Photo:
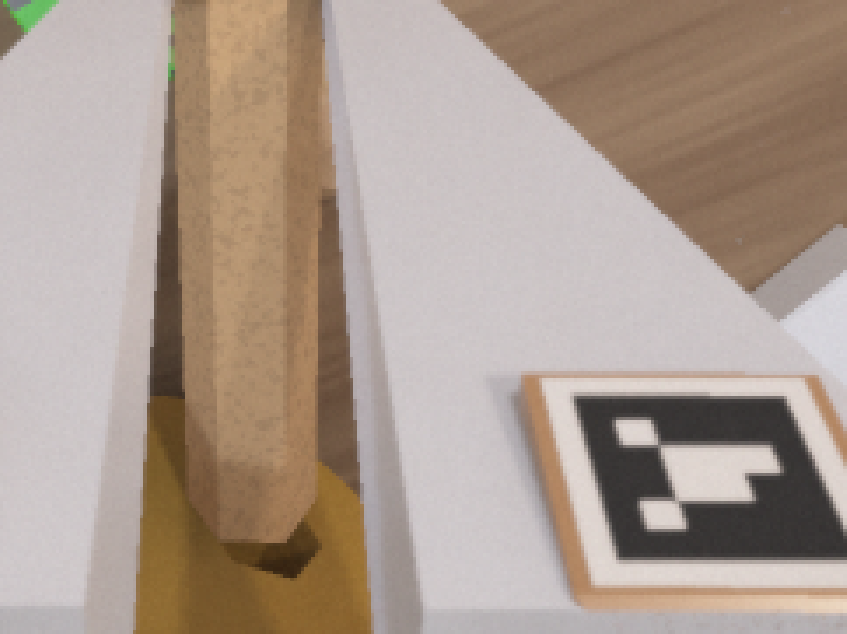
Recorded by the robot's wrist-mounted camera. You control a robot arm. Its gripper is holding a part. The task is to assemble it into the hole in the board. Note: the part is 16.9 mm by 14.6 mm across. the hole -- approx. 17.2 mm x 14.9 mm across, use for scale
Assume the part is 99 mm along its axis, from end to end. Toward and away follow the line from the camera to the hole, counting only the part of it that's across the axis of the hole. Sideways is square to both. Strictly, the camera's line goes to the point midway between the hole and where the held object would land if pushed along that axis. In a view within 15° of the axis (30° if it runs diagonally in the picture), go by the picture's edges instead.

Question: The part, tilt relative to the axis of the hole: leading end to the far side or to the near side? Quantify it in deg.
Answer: far side, 9 deg
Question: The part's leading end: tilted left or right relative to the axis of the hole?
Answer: right
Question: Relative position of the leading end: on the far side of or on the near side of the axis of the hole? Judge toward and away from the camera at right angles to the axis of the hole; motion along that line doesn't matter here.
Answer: near side
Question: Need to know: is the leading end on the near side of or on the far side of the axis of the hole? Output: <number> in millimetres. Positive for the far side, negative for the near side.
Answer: -1.4
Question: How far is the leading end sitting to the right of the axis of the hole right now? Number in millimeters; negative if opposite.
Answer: -2.9
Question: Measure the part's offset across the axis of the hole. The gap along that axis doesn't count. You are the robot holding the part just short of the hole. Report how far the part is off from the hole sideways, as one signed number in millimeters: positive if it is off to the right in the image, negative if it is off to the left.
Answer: -2.9 mm
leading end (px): (252, 499)
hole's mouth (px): (262, 528)
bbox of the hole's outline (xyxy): [205, 481, 319, 578]
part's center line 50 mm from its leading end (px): (248, 180)
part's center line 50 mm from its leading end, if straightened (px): (399, 195)
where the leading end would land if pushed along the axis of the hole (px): (240, 523)
